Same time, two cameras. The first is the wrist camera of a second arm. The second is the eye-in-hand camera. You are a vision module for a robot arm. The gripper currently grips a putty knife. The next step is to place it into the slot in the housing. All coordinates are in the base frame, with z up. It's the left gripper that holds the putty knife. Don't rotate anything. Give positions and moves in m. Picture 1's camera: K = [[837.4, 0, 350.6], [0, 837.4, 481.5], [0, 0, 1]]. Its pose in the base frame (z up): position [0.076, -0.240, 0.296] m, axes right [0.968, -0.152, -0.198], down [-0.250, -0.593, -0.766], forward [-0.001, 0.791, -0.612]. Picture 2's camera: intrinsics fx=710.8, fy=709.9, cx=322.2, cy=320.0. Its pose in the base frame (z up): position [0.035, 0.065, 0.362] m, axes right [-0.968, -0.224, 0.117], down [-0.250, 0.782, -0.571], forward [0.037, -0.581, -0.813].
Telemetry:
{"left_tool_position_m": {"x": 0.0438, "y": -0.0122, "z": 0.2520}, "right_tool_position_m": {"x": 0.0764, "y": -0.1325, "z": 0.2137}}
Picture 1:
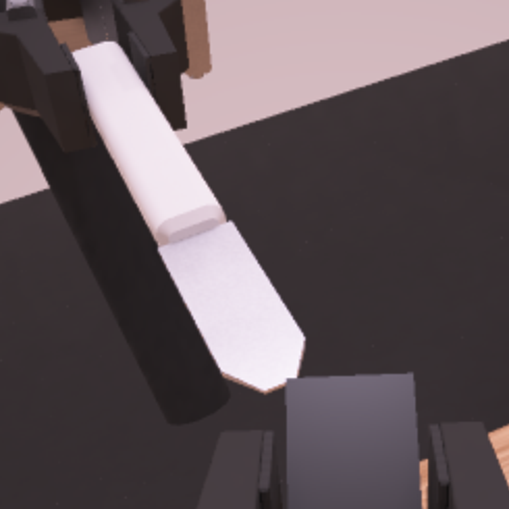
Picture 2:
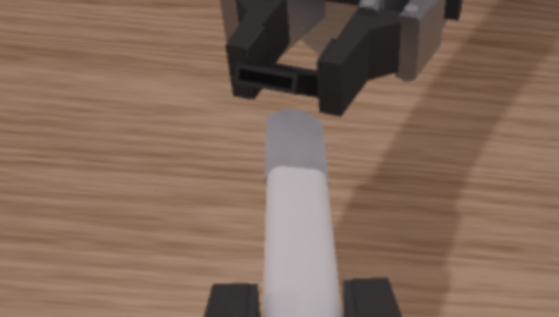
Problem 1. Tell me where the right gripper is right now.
{"x": 0.0764, "y": -0.1325, "z": 0.2137}
